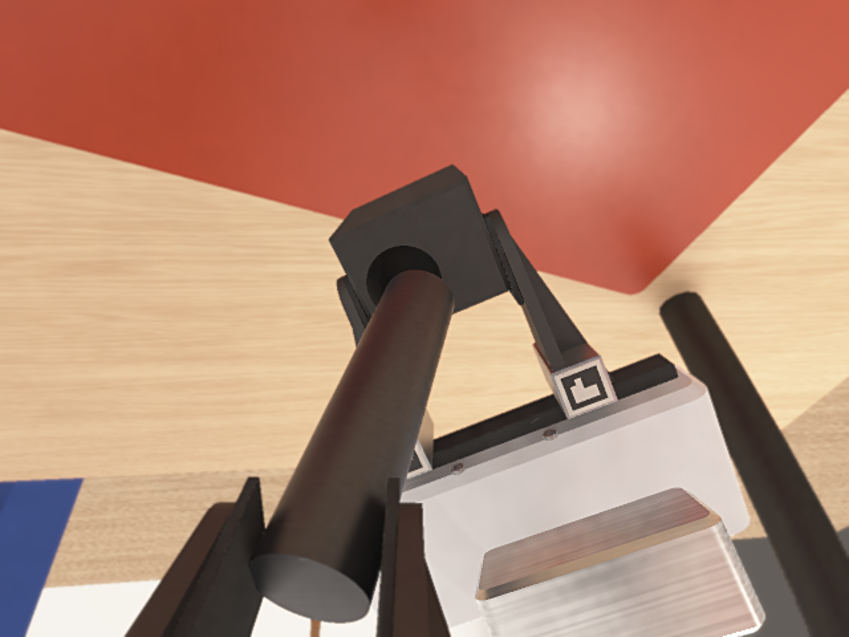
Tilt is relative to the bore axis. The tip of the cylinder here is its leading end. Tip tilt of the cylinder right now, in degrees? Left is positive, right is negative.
-12°
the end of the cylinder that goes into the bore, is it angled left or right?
right
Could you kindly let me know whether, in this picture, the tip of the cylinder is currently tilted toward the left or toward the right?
The tip is tilted toward the right.
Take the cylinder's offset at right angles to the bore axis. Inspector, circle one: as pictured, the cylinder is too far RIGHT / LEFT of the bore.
Right
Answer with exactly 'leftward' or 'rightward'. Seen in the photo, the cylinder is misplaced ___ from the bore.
rightward
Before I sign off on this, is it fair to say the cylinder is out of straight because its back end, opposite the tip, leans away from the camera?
Yes
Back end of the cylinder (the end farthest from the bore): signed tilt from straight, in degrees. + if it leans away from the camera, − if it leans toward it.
16°
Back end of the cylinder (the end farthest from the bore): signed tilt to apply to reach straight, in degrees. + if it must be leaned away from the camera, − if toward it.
-16°
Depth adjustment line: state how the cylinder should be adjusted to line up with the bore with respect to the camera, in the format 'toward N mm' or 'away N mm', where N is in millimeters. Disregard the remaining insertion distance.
toward 0.8 mm
